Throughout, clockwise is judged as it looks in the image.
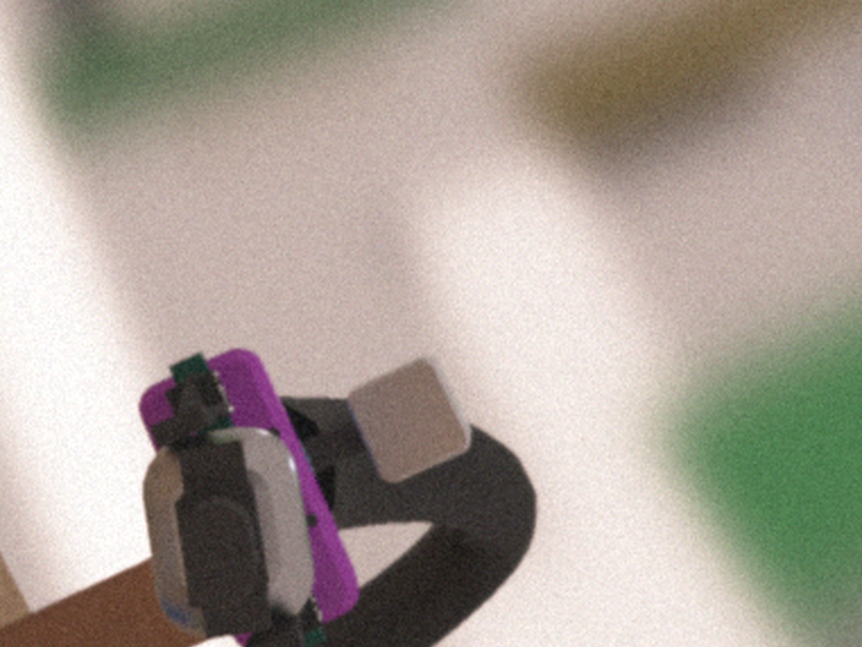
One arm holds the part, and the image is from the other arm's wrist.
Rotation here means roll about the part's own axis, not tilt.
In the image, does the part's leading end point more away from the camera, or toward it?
Toward

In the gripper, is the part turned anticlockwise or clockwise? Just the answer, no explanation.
Clockwise
